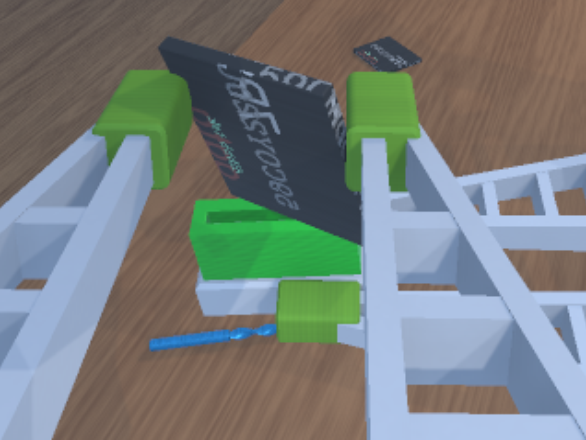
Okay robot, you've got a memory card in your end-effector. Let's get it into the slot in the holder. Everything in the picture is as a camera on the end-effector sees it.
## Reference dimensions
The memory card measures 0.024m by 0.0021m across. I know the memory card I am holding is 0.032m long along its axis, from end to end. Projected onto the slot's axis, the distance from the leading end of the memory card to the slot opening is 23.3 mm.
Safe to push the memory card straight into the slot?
Not yet. Swing the memory card's back end 7° right and 3° away from the camera, pivoting on its leading end. Twist it 29° counterclockwise, as seen from its back end. Move the memory card 4.5 mm left and 20.3 mm away from the camera. Then slide it straight in.
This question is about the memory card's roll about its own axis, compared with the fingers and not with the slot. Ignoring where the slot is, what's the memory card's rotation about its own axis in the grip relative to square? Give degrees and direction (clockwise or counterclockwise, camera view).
28° clockwise
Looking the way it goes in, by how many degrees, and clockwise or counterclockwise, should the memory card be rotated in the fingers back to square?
It should be rotated 28° counterclockwise back to square.
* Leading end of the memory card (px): (302, 216)
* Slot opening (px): (273, 213)
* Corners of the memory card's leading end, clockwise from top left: (239, 184), (380, 238), (373, 251), (231, 195)
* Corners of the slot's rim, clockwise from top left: (207, 210), (341, 204), (341, 216), (205, 222)
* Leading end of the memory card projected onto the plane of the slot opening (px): (319, 307)
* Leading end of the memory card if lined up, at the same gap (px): (253, 122)
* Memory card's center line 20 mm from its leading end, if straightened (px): (284, 116)
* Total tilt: 8°
